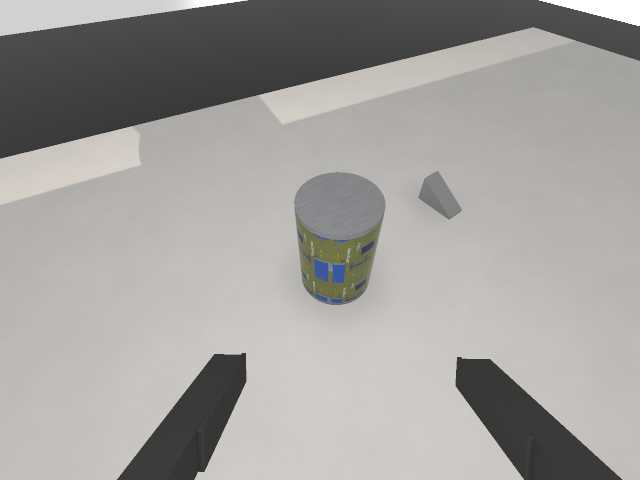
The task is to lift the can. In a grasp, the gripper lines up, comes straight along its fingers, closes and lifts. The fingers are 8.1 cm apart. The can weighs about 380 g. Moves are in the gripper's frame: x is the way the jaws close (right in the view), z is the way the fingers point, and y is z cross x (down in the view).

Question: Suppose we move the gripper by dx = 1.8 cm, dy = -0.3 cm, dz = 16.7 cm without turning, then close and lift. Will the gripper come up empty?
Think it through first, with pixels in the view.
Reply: Open fingertips: (312, 271) and (398, 272)
Their height above the table: 4.0 cm
Way in: a finger hits the can at (311, 267).
Answer: Yes.

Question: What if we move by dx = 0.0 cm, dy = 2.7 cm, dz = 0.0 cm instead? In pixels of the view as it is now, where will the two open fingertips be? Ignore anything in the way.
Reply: (247, 431) and (451, 436)

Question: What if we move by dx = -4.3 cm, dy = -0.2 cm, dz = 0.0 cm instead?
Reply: (136, 360) and (343, 364)

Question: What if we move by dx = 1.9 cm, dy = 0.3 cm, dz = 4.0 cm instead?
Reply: (303, 332) and (459, 335)

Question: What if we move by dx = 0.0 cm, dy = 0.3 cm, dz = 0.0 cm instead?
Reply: (246, 373) and (455, 377)

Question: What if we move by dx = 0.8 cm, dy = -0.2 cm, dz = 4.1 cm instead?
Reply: (282, 323) and (438, 326)

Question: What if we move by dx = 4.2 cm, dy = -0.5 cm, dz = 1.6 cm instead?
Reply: (352, 339) and (538, 342)
